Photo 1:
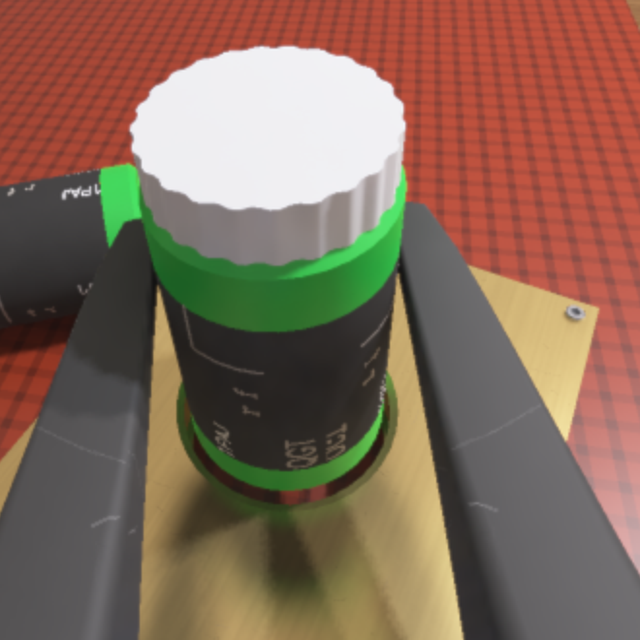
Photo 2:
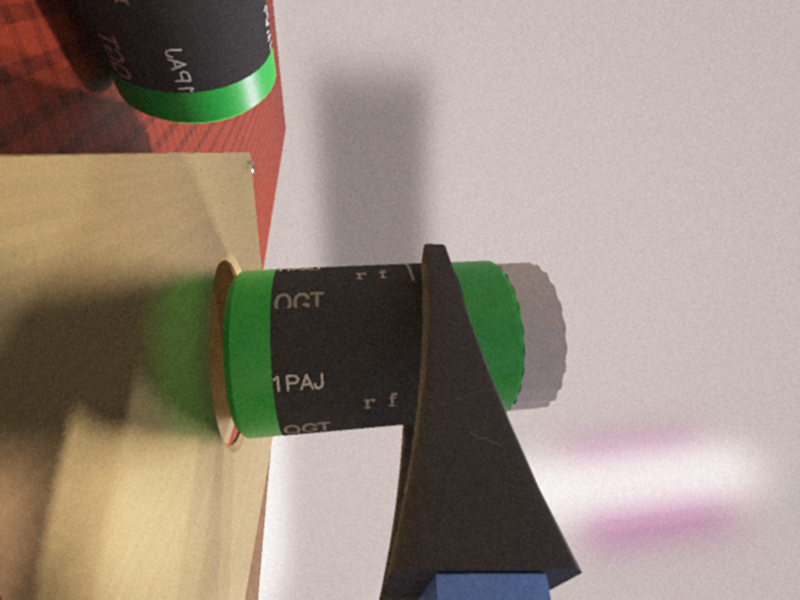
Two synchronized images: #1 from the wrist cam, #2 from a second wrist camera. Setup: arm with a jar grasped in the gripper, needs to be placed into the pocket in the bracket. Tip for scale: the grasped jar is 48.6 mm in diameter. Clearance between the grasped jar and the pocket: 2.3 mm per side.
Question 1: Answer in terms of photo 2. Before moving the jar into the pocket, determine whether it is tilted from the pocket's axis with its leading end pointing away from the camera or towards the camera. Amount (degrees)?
Away, 1°
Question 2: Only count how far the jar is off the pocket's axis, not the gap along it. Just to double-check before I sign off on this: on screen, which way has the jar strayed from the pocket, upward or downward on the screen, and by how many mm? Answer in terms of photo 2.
Downward, 1 mm
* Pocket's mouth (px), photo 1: [285, 400]
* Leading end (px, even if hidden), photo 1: [285, 400]
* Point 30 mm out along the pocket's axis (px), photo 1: [281, 328]
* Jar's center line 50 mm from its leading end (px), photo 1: [276, 270]
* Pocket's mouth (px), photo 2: [235, 350]
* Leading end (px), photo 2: [242, 353]
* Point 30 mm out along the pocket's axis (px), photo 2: [338, 343]
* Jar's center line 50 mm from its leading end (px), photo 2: [410, 342]
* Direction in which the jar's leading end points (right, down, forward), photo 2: [-0.99, 0.05, -0.14]
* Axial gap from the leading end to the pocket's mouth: 2 mm
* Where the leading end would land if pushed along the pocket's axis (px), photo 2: [235, 353]
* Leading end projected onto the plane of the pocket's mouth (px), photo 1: [286, 404]
